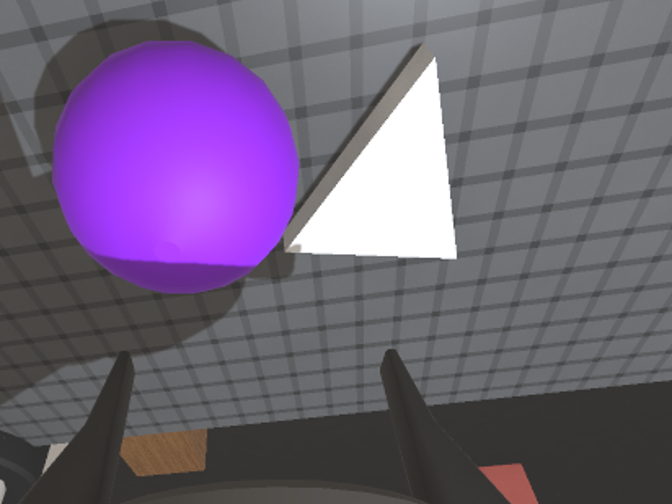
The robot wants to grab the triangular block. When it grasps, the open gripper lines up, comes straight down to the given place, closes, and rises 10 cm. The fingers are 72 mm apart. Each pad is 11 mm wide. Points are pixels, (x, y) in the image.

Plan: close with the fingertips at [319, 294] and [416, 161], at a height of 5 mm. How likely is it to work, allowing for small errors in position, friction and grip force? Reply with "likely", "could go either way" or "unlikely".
unlikely
